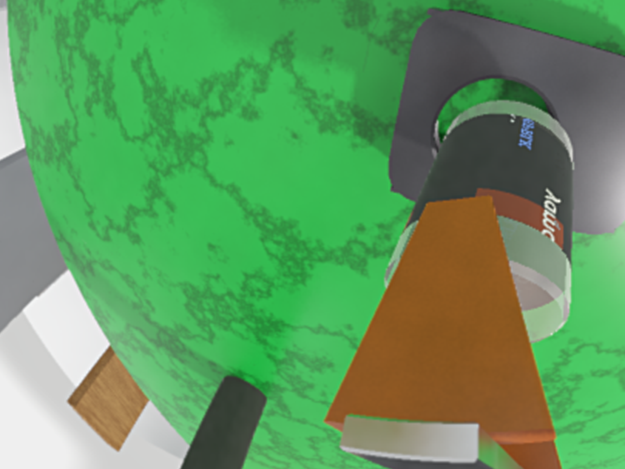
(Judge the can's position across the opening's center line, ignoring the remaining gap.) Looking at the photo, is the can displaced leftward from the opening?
No

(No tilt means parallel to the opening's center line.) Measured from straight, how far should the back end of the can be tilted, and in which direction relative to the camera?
13°, toward the camera

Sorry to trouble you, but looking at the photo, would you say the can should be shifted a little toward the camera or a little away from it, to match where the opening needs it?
away

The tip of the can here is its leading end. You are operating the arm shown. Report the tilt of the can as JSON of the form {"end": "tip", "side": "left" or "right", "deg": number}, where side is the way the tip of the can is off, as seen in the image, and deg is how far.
{"end": "tip", "side": "right", "deg": 16}
